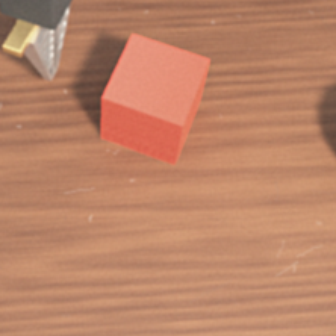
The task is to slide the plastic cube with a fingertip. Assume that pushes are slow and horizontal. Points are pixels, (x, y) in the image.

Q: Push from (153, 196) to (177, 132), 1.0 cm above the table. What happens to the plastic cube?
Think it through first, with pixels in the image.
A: In the image, it goes mostly up.
The center of mass is at (153, 100). Projected to the push's height, it's at (152, 112).
The push's line passes right of the center of mass.
Pushing up, right of the center of mass, turns it counterclockwise.
Answer: It slides, and turns counterclockwise by about 40° (seen from above).
